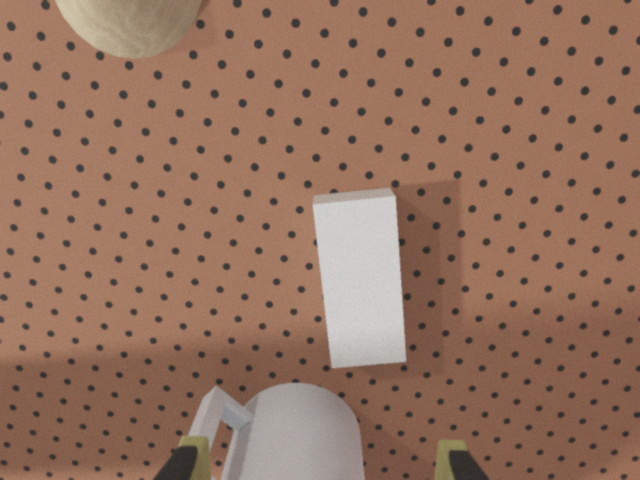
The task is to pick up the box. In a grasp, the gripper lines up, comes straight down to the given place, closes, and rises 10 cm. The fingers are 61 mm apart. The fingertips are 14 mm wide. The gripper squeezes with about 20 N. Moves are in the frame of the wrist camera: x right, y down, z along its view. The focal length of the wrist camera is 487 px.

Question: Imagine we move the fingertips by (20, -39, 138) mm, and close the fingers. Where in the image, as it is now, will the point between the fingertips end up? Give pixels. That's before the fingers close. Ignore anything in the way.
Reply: (356, 278)

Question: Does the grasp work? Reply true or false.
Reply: true

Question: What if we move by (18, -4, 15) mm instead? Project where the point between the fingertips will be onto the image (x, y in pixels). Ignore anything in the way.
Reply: (383, 425)

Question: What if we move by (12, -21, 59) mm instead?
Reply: (352, 341)
